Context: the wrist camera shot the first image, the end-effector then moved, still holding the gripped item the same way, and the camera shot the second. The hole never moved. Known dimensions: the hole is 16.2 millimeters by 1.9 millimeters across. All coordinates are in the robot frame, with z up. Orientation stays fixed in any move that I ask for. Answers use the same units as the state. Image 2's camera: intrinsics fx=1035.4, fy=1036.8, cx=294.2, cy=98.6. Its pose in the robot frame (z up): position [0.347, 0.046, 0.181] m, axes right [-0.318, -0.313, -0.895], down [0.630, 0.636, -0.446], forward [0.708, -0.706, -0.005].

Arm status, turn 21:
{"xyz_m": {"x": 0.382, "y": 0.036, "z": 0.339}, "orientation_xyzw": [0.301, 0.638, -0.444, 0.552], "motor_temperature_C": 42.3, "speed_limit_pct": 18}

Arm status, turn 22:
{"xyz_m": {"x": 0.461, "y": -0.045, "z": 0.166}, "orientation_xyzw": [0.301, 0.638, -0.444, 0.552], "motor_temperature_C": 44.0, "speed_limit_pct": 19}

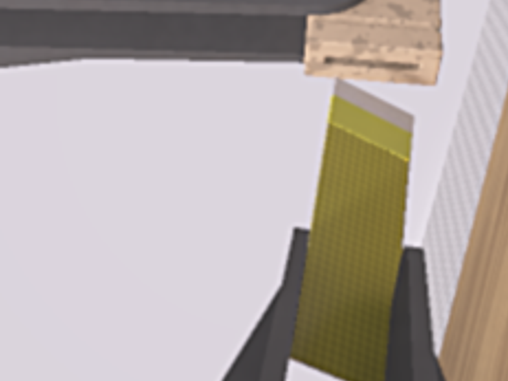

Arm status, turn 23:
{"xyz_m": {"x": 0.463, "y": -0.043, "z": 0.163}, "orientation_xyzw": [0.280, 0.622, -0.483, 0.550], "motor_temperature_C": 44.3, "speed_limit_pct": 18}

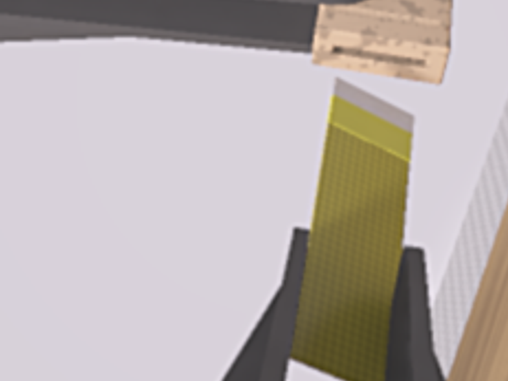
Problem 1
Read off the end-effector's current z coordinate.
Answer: 0.163 m
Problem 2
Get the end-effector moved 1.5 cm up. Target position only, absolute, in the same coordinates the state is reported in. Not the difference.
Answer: {"x": 0.463, "y": -0.043, "z": 0.178}
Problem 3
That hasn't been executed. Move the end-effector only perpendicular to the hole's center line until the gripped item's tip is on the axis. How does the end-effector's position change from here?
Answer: {"x": 0.002, "y": 0.000, "z": -0.001}
